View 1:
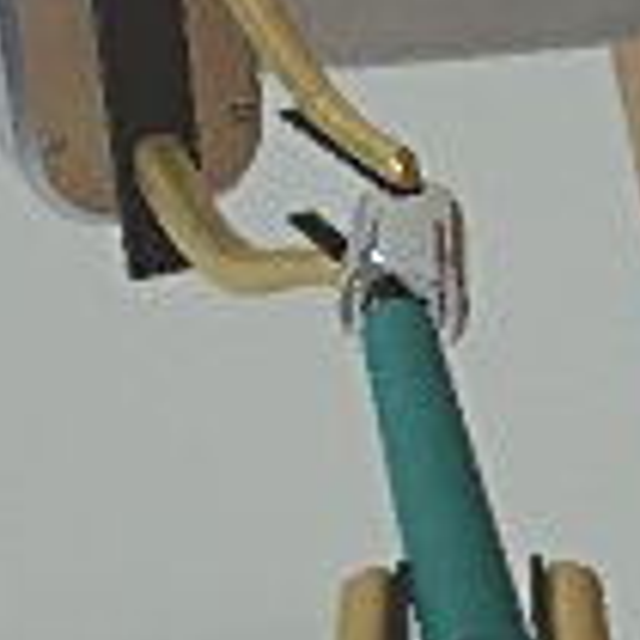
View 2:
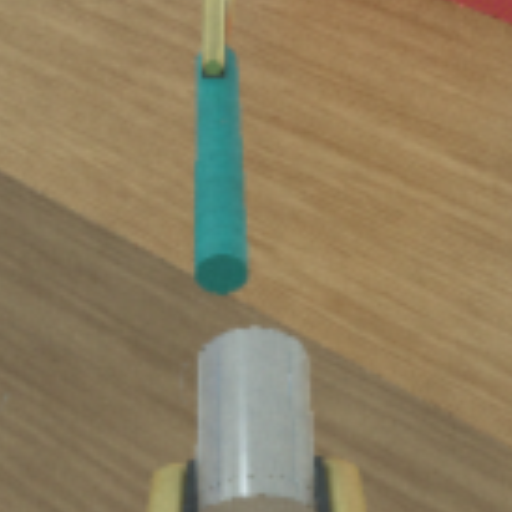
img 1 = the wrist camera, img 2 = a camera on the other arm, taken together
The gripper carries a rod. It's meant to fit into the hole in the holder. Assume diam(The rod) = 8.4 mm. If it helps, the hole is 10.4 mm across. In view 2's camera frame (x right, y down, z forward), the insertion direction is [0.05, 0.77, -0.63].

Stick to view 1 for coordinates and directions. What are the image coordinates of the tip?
[398, 333]
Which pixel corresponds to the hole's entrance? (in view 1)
[404, 309]
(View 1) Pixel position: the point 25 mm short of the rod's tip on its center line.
[425, 440]
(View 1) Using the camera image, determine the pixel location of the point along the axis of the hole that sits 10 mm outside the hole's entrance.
[402, 346]
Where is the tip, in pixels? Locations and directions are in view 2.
[221, 274]
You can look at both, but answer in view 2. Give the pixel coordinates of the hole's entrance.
[253, 359]
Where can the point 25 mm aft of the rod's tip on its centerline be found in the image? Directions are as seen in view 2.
[219, 176]
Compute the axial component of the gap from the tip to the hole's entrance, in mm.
16
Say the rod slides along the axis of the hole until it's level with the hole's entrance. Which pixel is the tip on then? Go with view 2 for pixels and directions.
[221, 359]
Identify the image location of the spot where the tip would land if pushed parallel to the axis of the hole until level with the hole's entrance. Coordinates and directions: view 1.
[401, 275]
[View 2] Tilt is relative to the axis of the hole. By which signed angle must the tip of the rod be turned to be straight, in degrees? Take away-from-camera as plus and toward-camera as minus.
+7°
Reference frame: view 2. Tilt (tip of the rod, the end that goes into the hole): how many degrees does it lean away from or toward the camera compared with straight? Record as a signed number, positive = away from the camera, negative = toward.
-7°
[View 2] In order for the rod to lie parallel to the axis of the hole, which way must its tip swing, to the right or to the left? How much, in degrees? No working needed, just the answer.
1 deg left
